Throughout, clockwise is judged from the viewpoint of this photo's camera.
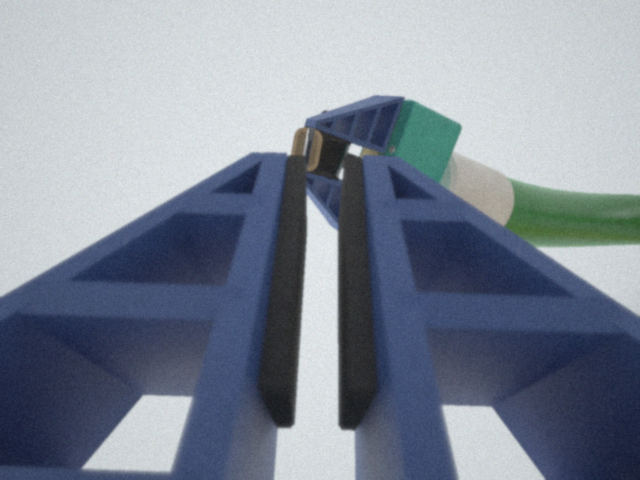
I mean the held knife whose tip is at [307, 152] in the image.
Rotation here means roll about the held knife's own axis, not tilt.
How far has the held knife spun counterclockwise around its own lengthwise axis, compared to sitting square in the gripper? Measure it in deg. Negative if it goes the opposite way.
7
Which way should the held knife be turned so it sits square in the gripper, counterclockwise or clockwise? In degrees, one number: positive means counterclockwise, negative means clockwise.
-7
